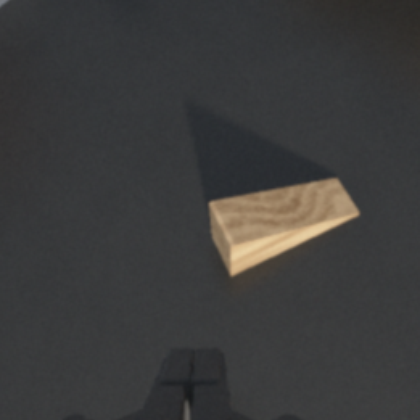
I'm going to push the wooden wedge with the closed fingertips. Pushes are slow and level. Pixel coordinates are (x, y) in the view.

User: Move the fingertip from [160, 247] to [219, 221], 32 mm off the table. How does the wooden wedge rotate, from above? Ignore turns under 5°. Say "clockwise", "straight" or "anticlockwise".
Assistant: straight
